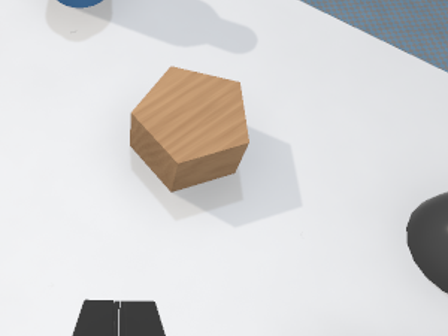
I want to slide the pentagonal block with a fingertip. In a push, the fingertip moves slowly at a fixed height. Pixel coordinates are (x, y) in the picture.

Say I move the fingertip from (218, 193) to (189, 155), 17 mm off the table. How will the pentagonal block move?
It slides, and turns clockwise by about 20° (seen from above).
